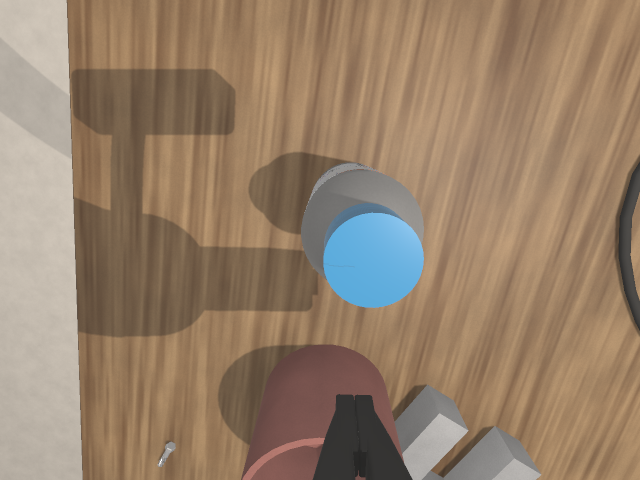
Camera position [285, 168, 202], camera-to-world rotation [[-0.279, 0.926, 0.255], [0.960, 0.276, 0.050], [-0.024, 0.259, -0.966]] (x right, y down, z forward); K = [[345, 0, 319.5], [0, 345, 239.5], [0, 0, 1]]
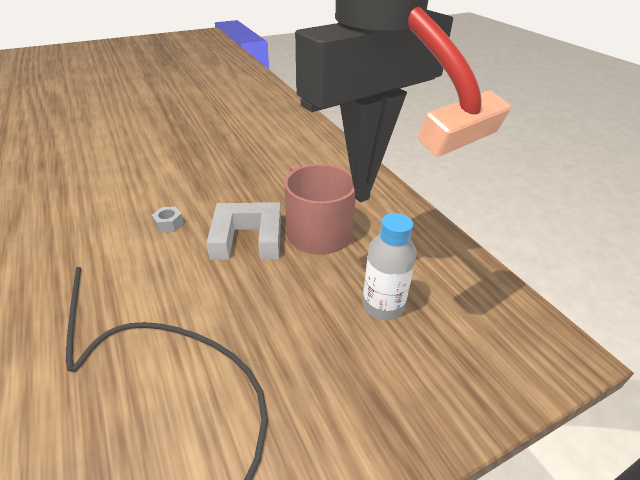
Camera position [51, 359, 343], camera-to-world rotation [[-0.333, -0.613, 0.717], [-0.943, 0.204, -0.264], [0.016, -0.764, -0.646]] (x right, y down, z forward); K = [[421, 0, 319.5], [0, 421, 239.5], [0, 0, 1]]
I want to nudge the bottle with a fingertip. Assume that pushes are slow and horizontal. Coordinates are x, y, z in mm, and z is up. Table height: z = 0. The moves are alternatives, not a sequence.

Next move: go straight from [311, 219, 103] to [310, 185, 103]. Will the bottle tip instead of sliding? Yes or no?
Yes

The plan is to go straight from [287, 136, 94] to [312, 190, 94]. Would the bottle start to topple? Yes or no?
Yes
